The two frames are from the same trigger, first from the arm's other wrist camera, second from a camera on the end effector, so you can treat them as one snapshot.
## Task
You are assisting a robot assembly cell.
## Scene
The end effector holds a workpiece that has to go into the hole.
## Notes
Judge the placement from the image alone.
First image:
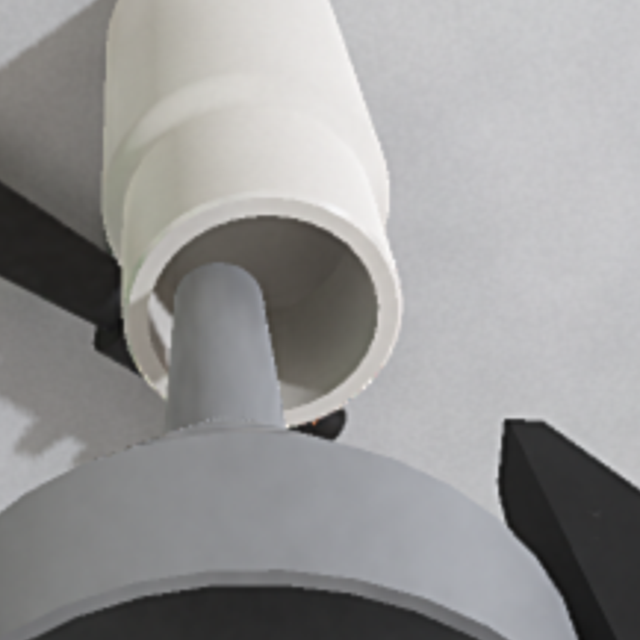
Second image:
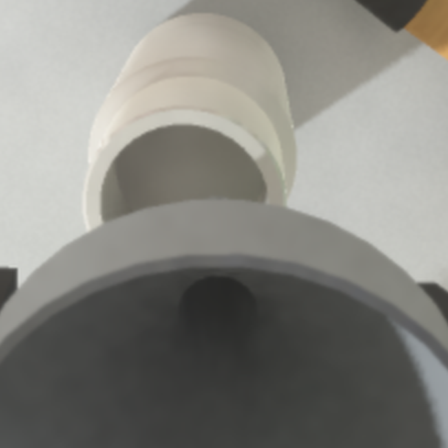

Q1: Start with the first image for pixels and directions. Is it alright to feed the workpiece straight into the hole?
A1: Yes. It's lined up and straight, so slide it straight in.
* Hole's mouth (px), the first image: [262, 317]
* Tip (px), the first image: [218, 301]
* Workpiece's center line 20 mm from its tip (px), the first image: [226, 450]
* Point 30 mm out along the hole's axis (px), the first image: [301, 570]
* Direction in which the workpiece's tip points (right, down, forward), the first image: [0.02, -0.41, 0.91]
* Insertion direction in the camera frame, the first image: [-0.01, -0.43, 0.90]
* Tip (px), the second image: [216, 226]
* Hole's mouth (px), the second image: [184, 205]
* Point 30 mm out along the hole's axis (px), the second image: [165, 314]
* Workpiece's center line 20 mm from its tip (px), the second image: [217, 301]
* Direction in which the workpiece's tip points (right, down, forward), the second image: [0.06, -0.22, 0.97]
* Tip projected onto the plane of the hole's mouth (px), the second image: [217, 224]
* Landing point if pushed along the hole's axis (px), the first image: [217, 296]
